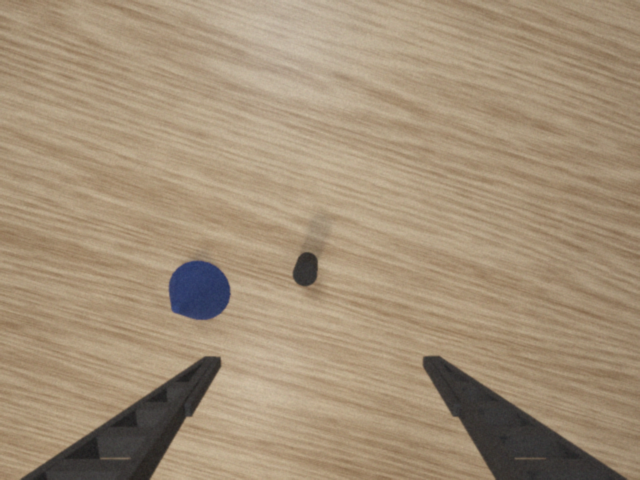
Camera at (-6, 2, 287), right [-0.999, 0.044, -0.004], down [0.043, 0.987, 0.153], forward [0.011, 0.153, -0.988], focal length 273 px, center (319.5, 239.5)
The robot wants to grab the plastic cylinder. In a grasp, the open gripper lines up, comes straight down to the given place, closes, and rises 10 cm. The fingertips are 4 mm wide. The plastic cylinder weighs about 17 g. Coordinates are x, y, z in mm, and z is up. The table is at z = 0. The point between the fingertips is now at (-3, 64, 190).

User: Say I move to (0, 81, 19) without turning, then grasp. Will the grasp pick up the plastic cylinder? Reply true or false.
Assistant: false
